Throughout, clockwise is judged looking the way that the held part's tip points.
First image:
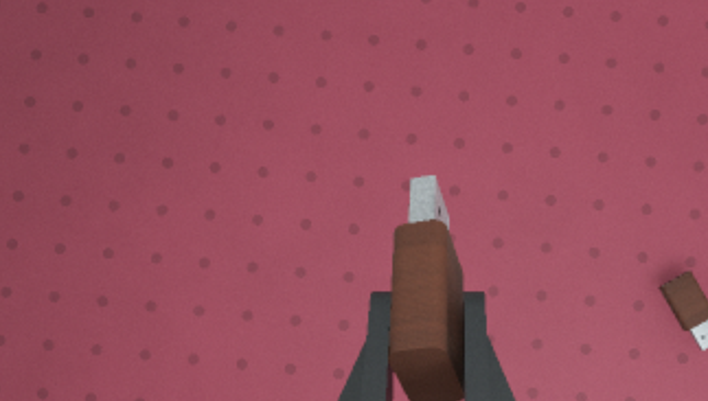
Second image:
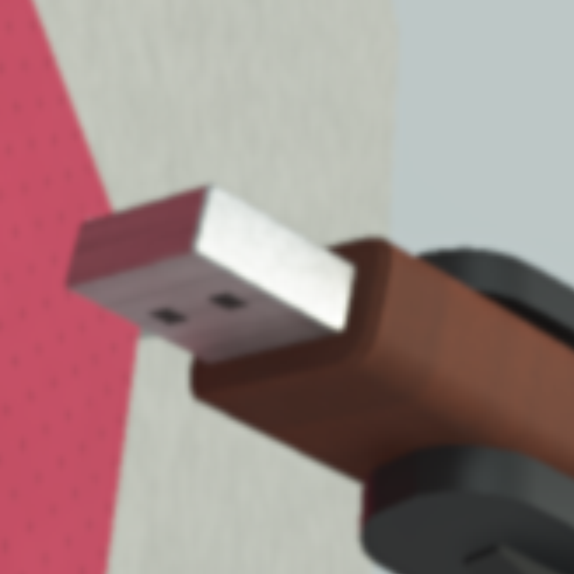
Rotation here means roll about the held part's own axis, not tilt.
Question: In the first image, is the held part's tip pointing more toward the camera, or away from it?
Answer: Away
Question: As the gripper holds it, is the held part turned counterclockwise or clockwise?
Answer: Counterclockwise
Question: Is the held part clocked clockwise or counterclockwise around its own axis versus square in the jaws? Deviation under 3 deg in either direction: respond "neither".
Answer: Counterclockwise
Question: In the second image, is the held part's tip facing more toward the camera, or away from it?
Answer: Toward
